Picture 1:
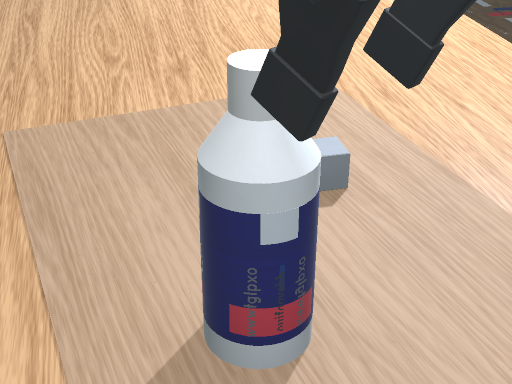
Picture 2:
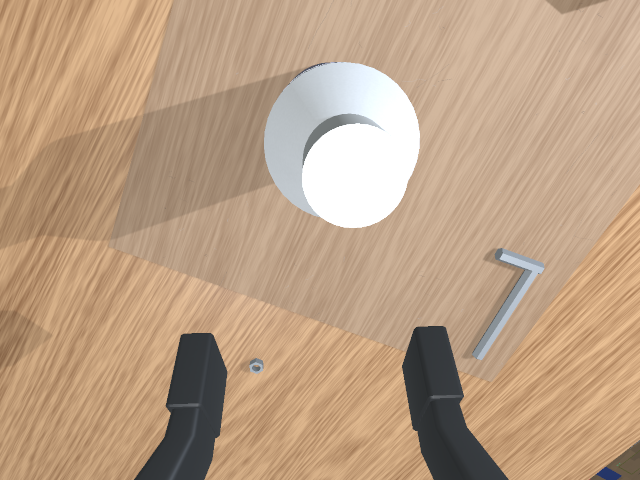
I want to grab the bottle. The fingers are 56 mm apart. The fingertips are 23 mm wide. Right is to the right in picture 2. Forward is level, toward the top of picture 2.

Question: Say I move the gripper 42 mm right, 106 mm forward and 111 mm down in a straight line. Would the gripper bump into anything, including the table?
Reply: Yes
